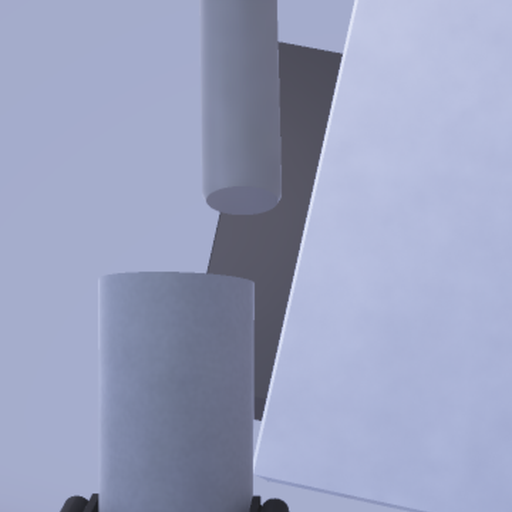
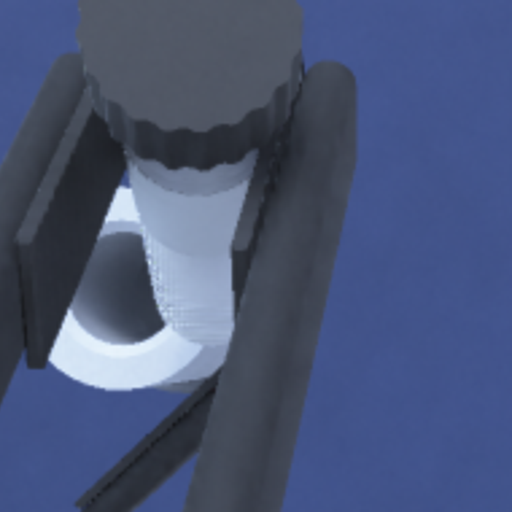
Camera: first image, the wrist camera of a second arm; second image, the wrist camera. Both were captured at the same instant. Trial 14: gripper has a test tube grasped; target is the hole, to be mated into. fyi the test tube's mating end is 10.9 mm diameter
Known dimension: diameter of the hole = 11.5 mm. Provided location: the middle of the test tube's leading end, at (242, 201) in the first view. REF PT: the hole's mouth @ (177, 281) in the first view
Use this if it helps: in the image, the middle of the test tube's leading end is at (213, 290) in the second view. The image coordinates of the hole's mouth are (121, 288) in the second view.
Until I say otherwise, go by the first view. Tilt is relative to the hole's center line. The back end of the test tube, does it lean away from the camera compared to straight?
Yes

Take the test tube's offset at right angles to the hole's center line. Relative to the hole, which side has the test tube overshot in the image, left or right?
Right

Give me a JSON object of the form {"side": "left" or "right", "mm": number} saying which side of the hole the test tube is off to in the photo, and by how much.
{"side": "right", "mm": 9}

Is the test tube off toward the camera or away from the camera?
away from the camera

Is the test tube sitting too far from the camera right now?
Yes
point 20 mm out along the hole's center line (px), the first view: (177, 126)
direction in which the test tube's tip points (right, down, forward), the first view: [0.03, 0.99, -0.15]
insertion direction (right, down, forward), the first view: [-0.01, 1.00, 0.06]
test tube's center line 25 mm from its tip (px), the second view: (208, 234)
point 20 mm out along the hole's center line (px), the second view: (79, 285)
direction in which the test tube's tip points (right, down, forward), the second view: [-0.13, 0.25, 0.96]
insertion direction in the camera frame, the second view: [0.00, 0.08, 1.00]
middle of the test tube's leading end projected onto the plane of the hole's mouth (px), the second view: (231, 292)
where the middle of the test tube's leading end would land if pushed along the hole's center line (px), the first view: (241, 289)
